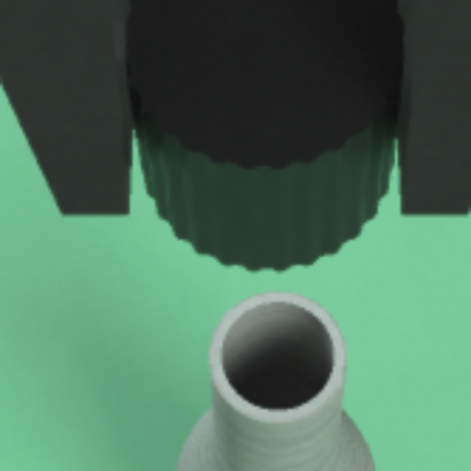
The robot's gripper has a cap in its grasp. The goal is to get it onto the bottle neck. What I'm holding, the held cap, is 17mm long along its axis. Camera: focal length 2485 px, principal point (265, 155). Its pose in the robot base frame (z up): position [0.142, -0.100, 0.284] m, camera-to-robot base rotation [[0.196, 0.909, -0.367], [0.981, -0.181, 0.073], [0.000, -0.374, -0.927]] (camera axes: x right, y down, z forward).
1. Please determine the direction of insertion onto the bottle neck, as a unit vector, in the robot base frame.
[0.00, 0.00, -1.00]
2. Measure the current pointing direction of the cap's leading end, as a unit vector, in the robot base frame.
[0.00, 0.01, -1.00]
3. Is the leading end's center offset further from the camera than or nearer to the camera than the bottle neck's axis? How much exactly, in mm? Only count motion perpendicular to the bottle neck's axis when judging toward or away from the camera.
2.6 mm further
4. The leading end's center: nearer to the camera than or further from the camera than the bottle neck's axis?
further
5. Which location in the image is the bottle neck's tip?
(277, 355)
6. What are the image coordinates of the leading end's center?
(267, 152)
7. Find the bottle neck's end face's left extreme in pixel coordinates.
(208, 355)
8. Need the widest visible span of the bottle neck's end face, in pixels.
138
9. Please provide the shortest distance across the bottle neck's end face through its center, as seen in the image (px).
131
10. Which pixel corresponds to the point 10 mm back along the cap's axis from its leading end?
(265, 90)
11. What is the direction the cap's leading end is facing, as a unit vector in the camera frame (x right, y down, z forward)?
[0.01, 0.37, 0.93]
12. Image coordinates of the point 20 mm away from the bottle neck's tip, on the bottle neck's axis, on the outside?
(279, 269)
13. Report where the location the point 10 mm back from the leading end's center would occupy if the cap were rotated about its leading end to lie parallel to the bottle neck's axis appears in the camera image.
(267, 89)
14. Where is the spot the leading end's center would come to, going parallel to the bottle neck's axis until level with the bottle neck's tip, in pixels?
(266, 323)
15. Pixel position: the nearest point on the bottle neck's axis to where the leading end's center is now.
(280, 189)
